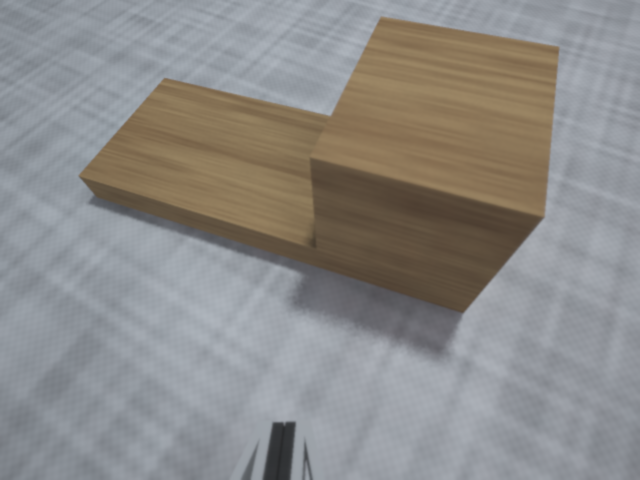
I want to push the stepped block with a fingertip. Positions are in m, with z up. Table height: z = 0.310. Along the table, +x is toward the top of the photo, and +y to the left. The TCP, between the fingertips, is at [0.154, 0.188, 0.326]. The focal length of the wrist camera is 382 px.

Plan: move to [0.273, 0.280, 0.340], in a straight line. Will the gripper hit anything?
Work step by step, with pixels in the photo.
Path of the gripper's tip: [285, 430] to [33, 46]
Height above the table: 0.016 m to 0.030 m
Nothing is in the way.
Answer: No
